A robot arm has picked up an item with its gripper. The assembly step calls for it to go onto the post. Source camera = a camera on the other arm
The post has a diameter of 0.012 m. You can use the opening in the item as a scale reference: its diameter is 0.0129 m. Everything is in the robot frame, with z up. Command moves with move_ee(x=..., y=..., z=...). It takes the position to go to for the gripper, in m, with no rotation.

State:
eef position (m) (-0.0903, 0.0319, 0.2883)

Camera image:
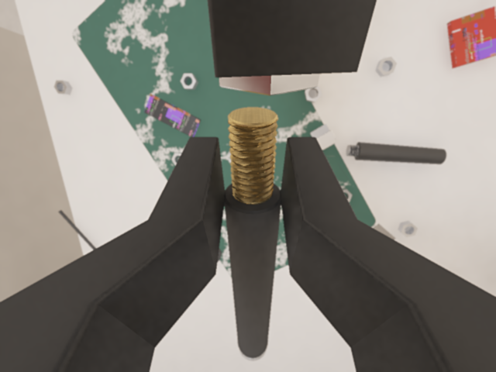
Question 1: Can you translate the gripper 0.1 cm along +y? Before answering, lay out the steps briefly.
Now at (-0.0903, 0.0319, 0.2883)
Move by (0.0000, 0.0010, 0.0000)
x: -0.0903 + 0.0000 = -0.0903
y: 0.0319 + 0.0010 = 0.0329
z: 0.2883 + 0.0000 = 0.2883
So: move_ee(x=-0.0903, y=0.0329, z=0.2883)
